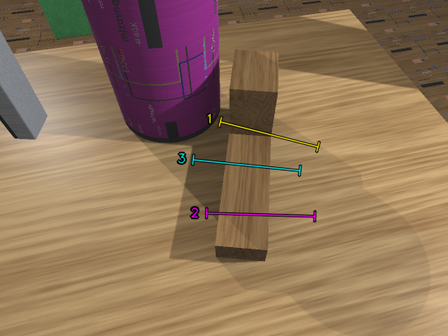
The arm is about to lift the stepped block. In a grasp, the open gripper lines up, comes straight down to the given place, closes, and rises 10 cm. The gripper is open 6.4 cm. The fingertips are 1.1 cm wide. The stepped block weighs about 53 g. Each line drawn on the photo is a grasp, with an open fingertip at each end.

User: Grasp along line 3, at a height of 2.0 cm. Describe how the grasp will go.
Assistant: The fingers miss it, and close on air.
